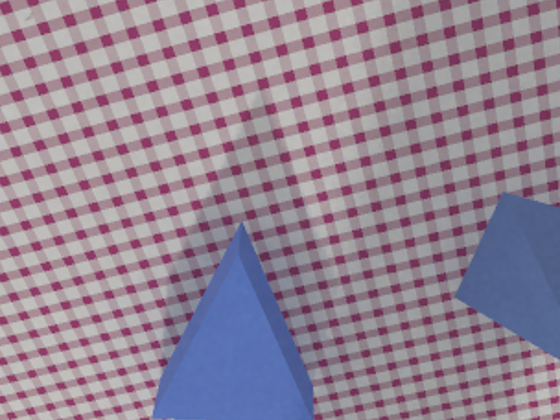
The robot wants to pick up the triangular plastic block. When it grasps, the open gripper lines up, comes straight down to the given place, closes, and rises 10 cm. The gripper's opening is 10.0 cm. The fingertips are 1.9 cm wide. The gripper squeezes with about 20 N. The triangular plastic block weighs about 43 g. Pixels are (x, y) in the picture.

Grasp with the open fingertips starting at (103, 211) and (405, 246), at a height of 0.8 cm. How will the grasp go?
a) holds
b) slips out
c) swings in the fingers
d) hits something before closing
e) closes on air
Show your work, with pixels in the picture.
Way in: clear.
The fingers overlap it by 1.6 cm from their tips.
Width at the pads: 0.4 cm
Once gripped, the pads press on it about 25° from head-on.
Weight: about 43 g
Center of mass: (236, 350), 4.1 cm horizontally from the middle of where it's gripped
The pads can hold that.
Answer: a
